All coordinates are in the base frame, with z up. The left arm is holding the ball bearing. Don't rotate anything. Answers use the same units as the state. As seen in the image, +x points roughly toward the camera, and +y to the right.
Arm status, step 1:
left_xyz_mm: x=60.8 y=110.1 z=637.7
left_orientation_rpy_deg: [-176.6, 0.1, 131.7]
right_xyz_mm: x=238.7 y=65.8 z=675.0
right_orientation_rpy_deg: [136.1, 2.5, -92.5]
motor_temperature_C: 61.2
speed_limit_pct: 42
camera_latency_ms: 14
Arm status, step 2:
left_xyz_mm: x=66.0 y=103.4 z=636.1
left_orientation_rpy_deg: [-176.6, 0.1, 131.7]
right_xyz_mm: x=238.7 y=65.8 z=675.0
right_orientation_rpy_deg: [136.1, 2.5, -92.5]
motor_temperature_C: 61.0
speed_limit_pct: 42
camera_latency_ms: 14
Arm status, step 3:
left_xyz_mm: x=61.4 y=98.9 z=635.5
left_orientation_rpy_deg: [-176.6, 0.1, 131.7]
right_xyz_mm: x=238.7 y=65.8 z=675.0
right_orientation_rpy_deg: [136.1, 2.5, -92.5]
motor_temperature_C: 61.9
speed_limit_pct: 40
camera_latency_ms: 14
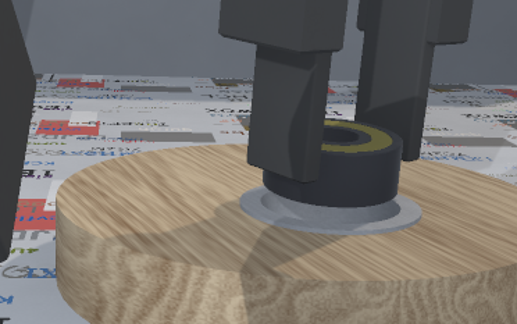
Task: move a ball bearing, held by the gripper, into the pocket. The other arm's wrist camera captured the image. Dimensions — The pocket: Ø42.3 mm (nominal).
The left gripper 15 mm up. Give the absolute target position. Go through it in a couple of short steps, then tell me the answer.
Now at x=61.4 y=98.9 z=635.5
Move by x=0.0 y=0.0 z=15.0
x: 61.4 + 0.0 = 61.4
y: 98.9 + 0.0 = 98.9
z: 635.5 + 15.0 = 650.5
Final answer: x=61.4 y=98.9 z=650.5
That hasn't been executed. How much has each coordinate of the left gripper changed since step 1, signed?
x=0.6 y=-11.2 z=-2.2
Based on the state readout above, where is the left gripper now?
x=61.4 y=98.9 z=635.5
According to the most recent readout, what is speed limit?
40%
